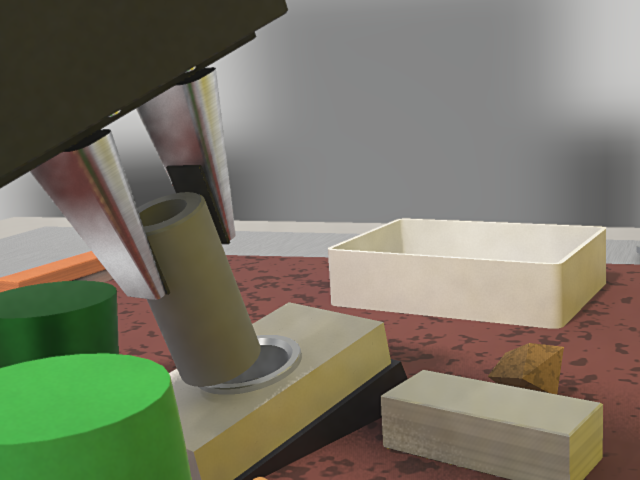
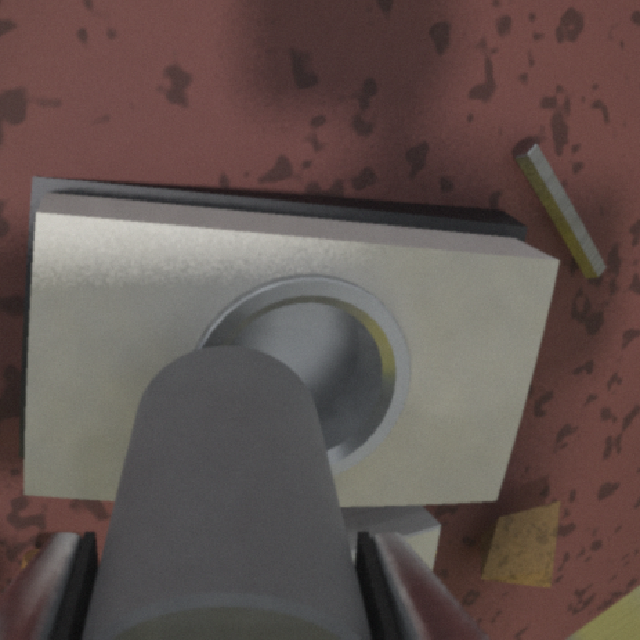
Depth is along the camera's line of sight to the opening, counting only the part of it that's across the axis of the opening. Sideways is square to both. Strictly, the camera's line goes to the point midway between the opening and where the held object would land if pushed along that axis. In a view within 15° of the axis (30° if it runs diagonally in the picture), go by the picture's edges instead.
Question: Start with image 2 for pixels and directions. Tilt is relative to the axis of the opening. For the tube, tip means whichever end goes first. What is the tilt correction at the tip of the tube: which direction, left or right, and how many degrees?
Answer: Left, 8°
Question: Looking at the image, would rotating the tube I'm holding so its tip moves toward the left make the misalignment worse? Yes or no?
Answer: No
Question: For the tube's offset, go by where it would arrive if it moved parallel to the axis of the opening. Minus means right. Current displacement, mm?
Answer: 15.1 mm
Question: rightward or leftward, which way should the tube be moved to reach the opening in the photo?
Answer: rightward
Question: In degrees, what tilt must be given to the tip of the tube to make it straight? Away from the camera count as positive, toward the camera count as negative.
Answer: -4°
